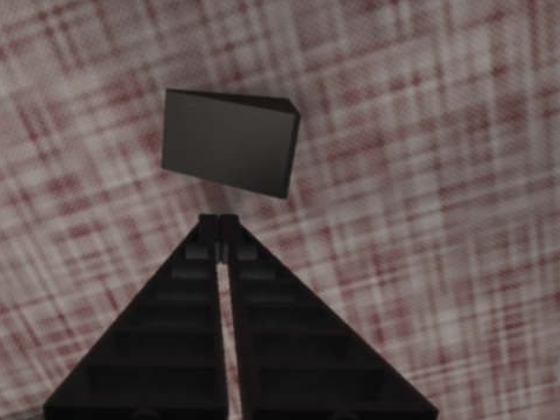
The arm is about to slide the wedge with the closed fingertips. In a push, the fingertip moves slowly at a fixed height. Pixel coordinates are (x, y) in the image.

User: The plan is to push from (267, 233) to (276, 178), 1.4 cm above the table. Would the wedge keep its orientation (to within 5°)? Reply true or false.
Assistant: false
